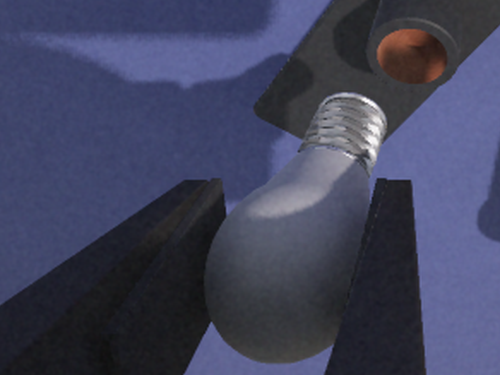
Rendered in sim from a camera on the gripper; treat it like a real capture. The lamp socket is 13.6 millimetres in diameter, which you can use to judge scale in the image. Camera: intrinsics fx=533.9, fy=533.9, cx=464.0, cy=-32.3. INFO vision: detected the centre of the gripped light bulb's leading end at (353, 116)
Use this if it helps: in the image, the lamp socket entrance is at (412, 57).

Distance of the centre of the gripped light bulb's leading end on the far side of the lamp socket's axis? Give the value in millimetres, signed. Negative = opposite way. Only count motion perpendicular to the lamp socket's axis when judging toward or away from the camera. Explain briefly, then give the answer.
Leading end at (353, 116), lamp socket at (412, 57)
Gap along the axis ≈ 15.5 mm
Pushed straight in, it lands at (370, 57)
Its miss has a component of 8.8 px away from the camera
Scale that way ≈ 4.02 px/mm
Offset = 8.8 / 4.02 = 2.2 mm
Answer: +2.2

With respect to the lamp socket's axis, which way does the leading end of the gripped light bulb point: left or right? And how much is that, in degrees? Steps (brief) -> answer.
Leading end at (353, 116)
30 mm back along its center line: (279, 301)
If it were straight, that would be at (298, 303)
The difference has a component of 19.7 px left
At about 8.51 px/mm, that's 19.7 / 8.51 = 2.3 mm
Its rear end leans asin(2.3 / 30) = 4° that way, so its leading end points right
Answer: 4 degrees right
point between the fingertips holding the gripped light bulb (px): (304, 226)
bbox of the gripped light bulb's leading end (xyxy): [320, 91, 386, 140]
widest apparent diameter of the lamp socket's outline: 70 px
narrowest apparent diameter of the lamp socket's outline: 54 px
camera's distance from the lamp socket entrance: 10.4 cm
